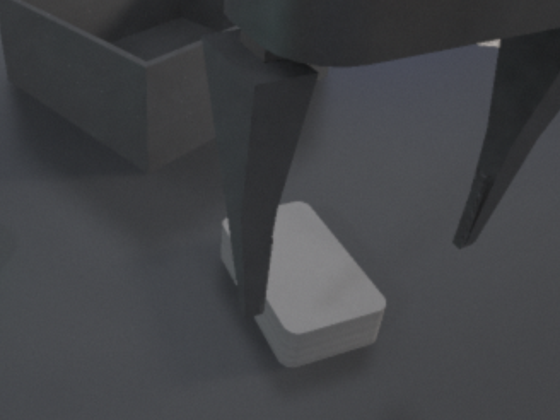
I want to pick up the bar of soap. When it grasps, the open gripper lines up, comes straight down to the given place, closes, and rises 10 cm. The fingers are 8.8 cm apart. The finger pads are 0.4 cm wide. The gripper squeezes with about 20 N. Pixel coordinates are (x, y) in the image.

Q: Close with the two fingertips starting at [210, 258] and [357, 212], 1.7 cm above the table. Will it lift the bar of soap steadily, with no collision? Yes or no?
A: Yes
